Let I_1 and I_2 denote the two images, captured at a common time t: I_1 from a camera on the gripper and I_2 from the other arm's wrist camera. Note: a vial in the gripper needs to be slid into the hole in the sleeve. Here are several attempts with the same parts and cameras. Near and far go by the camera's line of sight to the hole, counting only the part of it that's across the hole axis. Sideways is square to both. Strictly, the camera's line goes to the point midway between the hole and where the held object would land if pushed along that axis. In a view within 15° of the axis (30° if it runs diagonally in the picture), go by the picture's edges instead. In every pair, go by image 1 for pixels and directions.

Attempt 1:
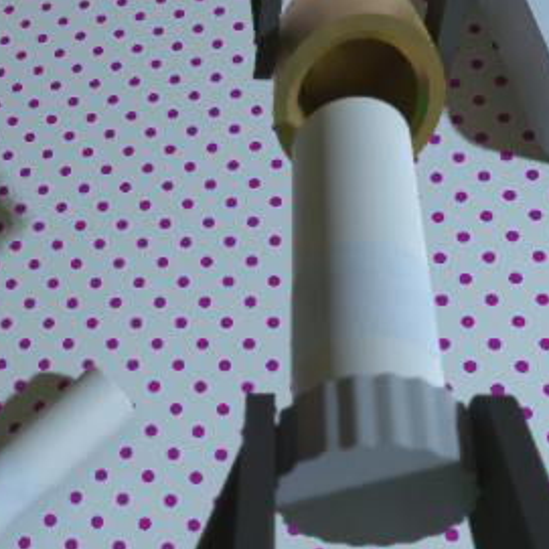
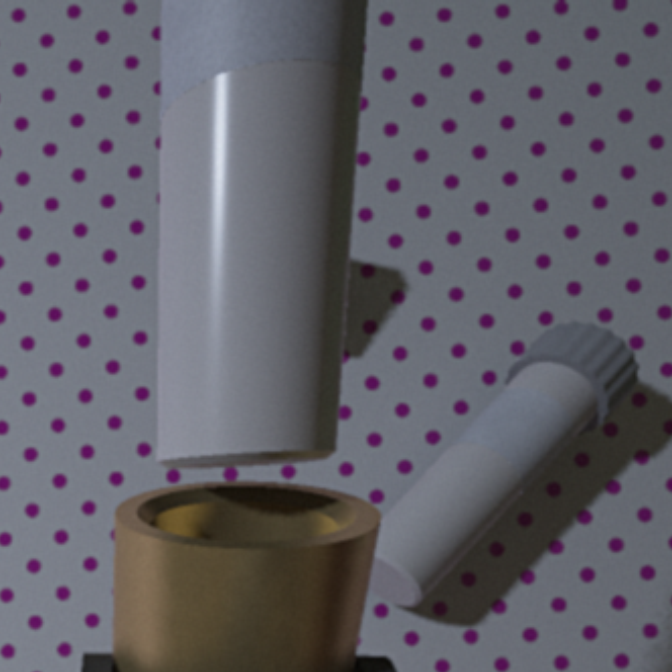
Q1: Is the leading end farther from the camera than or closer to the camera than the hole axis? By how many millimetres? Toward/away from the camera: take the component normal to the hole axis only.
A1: farther, 6.6 mm

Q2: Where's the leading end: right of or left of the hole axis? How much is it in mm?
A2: left, 3.3 mm

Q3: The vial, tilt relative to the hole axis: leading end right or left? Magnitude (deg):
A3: right, 4°
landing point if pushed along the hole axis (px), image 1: (348, 139)

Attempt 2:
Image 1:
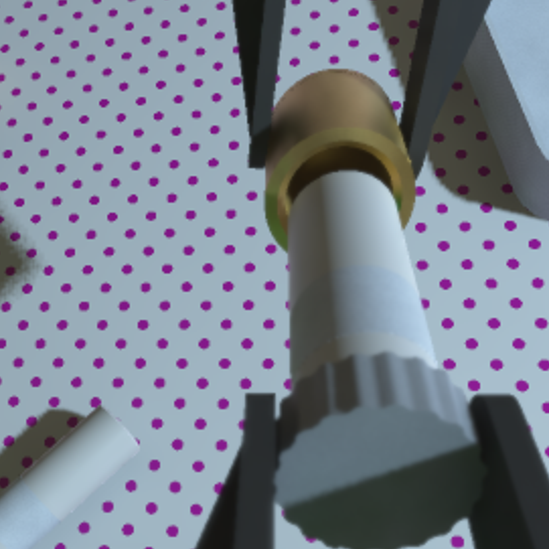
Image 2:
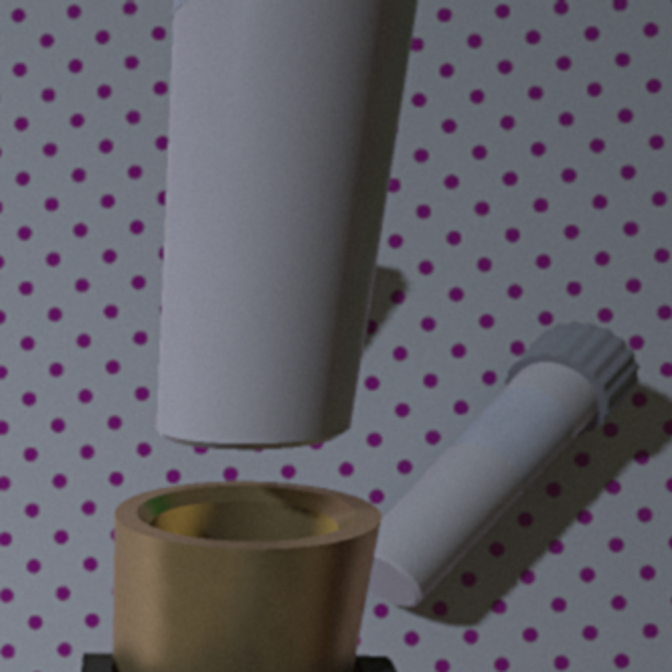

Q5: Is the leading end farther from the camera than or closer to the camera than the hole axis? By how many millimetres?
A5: 0.0 mm

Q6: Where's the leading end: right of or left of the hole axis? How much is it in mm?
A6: 0.0 mm

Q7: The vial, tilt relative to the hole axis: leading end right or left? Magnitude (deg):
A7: 0°
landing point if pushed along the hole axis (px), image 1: (338, 202)
